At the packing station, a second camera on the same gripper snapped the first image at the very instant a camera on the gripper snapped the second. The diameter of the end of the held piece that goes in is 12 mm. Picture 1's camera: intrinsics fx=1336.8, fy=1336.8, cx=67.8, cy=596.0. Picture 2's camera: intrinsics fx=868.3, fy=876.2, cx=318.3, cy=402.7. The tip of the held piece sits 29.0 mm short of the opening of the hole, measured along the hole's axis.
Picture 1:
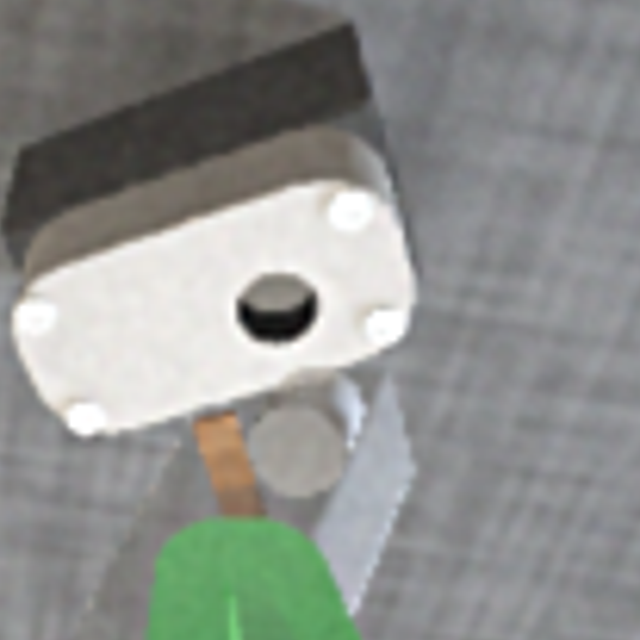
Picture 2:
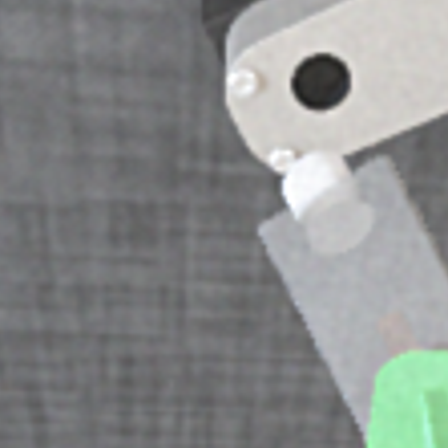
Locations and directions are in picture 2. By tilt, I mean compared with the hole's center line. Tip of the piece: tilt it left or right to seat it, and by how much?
Right by 13.8°
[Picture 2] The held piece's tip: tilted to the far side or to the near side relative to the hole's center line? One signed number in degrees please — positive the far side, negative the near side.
-10.6
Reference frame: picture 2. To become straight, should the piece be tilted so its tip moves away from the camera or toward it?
It should be tilted so its tip moves away from the camera.
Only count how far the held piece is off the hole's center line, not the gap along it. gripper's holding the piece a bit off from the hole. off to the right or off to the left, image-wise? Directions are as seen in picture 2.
to the left
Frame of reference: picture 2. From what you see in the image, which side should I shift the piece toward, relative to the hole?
The right
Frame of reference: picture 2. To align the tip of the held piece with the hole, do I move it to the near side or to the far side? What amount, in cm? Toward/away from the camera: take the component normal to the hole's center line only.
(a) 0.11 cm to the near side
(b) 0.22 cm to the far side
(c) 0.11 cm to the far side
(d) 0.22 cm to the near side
d
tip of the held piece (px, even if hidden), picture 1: [316, 407]
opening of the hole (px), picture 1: [277, 309]
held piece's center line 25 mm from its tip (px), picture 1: [273, 498]
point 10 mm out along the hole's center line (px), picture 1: [279, 346]
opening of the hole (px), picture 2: [321, 83]
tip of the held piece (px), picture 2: [315, 178]
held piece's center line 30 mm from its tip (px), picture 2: [378, 300]
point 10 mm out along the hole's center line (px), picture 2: [325, 108]
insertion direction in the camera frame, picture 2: [-0.08, -0.73, 0.68]
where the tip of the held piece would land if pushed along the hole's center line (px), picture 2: [303, 97]
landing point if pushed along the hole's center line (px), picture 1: [304, 293]
